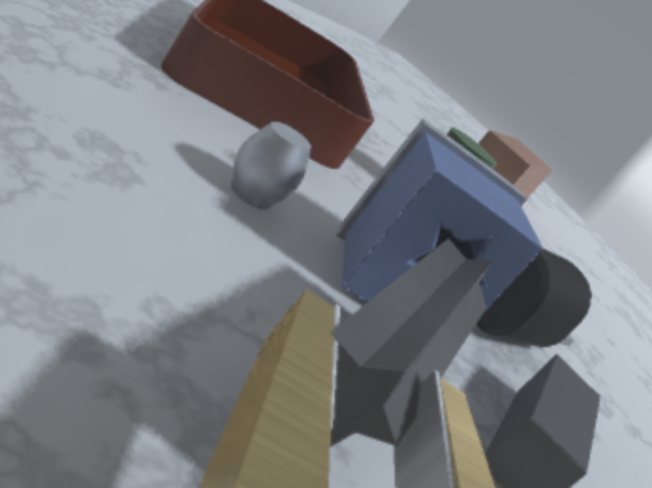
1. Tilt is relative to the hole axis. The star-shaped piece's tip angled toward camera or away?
away

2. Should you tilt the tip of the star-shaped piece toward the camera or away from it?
toward

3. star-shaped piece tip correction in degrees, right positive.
-14.8

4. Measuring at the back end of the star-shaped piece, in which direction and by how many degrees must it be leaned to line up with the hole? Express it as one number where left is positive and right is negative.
-14.8°

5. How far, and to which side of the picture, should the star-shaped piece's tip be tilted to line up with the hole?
14.8° to the left

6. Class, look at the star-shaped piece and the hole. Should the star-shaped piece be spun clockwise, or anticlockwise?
anticlockwise

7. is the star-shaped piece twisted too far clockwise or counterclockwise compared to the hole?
clockwise
